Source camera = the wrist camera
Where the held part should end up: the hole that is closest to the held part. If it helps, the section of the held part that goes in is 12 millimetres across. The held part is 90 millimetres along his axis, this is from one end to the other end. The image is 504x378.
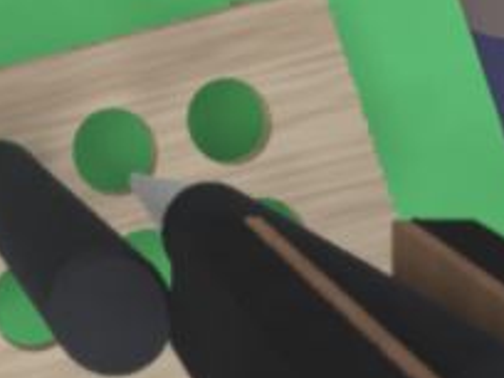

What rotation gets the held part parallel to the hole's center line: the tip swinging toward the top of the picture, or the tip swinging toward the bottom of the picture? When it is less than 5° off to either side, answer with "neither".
neither

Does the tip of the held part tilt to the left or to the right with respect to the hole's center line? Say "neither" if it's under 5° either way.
neither

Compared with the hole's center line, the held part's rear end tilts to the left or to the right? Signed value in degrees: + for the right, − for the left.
0

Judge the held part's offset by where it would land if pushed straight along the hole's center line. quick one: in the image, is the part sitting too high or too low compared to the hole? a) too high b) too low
b

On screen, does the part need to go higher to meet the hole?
Yes
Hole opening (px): (115, 152)
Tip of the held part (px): (135, 180)
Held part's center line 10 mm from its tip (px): (157, 196)
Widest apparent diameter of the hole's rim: 90 px
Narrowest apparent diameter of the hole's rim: 84 px
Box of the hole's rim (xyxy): [72, 108, 157, 196]
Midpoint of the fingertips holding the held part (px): (323, 283)
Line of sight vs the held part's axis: 22°
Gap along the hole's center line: 5 mm
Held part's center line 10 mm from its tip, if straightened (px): (157, 196)
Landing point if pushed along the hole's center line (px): (124, 172)
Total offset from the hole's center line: 4 mm
